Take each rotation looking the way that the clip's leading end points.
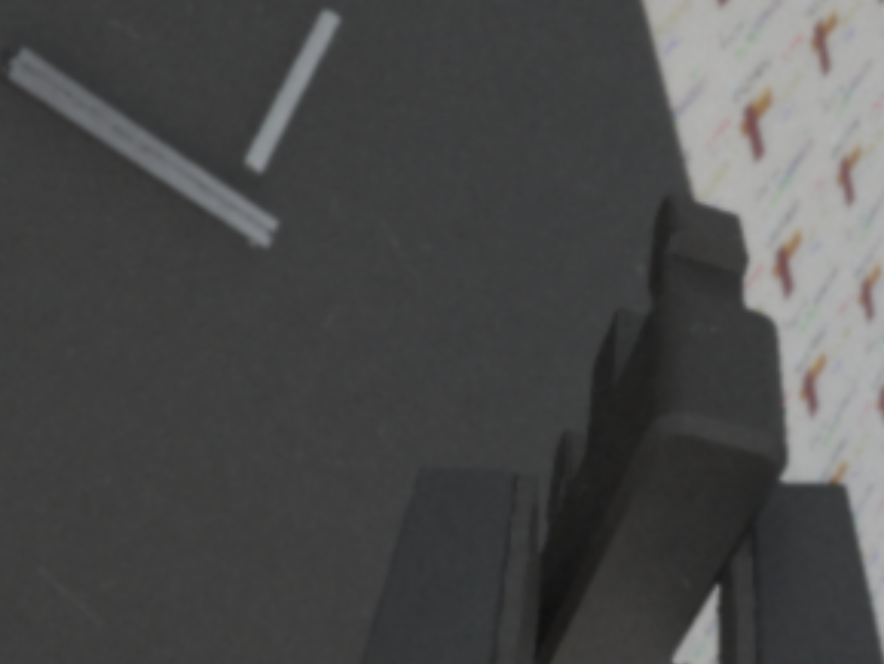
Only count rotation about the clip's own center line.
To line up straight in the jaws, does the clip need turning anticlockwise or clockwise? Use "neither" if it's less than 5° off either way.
anticlockwise
